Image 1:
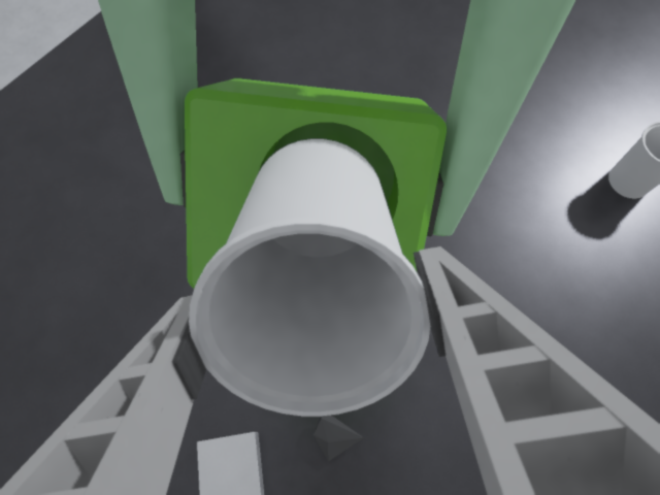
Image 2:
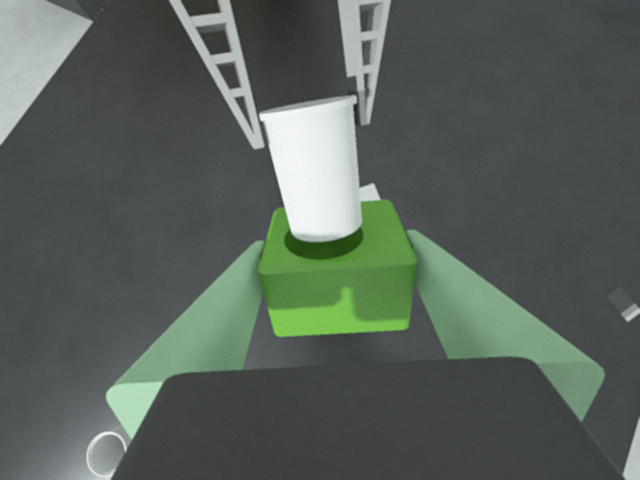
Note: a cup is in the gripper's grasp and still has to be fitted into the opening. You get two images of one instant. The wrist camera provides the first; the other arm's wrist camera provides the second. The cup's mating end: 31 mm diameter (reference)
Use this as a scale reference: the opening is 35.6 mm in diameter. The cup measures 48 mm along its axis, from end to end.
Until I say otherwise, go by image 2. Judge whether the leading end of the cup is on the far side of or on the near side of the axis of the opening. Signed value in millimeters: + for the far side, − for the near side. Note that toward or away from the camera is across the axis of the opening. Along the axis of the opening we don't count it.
0.5

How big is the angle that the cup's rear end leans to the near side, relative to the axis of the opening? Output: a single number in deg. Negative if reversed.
-5.9

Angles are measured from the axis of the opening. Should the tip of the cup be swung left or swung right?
It should be swung left.

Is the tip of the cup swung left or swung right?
It's swung right.
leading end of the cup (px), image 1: (317, 202)
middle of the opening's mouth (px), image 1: (326, 194)
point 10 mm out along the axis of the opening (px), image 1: (323, 207)
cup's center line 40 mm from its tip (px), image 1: (311, 299)
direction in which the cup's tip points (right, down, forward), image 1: [0.00, -0.48, 0.88]
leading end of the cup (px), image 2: (326, 224)
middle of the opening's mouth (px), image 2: (323, 235)
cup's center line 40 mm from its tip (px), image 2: (310, 128)
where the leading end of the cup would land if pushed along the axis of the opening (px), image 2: (327, 234)
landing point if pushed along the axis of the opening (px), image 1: (319, 196)
